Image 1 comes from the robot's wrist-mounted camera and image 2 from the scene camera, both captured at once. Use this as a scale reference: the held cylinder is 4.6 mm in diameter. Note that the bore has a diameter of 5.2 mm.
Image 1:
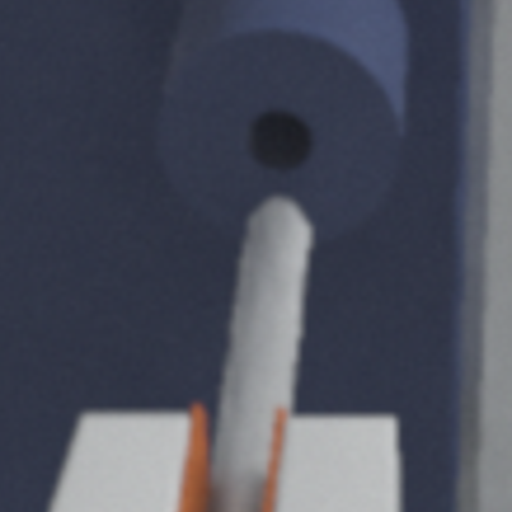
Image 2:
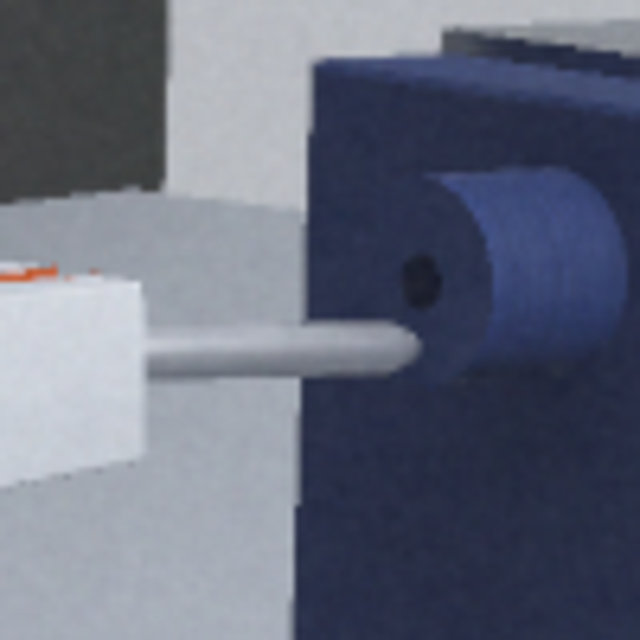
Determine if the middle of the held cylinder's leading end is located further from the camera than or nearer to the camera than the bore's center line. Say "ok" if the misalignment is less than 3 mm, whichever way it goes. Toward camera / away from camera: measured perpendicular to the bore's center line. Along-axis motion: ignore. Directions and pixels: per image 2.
ok
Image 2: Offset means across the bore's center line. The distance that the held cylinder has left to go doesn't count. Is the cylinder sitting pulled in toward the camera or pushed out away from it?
Pushed out away from the camera, 1.1 mm.
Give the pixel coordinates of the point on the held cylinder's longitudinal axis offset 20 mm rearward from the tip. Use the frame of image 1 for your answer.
(262, 348)
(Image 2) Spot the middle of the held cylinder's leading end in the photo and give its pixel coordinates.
(407, 347)
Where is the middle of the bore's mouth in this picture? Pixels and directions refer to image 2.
(420, 281)
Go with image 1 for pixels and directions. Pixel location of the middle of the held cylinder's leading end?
(279, 215)
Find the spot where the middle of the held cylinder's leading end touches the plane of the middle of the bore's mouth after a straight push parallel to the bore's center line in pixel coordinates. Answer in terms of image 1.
(280, 207)
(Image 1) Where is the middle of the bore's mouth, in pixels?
(279, 141)
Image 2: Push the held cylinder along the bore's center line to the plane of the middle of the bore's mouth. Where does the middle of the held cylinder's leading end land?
(417, 346)
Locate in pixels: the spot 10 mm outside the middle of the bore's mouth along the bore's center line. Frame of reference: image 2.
(336, 288)
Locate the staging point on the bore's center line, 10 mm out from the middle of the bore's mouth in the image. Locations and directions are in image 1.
(270, 208)
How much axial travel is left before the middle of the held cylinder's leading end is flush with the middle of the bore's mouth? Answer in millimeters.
1.2 mm
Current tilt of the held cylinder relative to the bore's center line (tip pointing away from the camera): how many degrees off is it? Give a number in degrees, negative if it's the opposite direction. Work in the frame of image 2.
1
